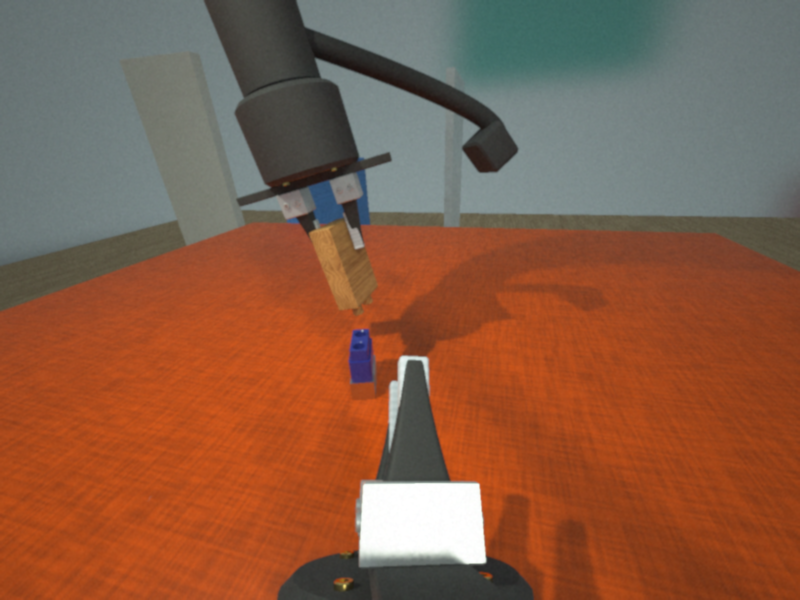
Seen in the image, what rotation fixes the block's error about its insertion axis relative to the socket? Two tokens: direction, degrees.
anticlockwise 21
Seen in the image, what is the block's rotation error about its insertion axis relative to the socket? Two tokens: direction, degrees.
clockwise 21
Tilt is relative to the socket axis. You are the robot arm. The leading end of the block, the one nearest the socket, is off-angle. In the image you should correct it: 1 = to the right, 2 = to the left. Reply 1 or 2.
2
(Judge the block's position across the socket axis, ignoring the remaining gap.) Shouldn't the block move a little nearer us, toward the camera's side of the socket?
Yes
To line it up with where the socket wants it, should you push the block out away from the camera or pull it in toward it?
Pull in
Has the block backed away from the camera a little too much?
Yes
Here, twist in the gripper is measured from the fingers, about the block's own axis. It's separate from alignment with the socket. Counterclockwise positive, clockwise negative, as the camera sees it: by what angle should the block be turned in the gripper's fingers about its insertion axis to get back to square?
21°
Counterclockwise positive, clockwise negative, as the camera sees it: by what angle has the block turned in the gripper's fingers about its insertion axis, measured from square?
-21°
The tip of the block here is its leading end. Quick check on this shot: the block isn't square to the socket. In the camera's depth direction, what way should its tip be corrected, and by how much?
Away from the camera, 5°
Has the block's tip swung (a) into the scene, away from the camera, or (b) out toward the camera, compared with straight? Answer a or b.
b
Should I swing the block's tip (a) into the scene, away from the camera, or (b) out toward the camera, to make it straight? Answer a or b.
a
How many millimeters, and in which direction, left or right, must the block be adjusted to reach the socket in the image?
7 mm, left
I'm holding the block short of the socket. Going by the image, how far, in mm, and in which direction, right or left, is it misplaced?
7 mm, right
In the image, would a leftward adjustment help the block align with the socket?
Yes
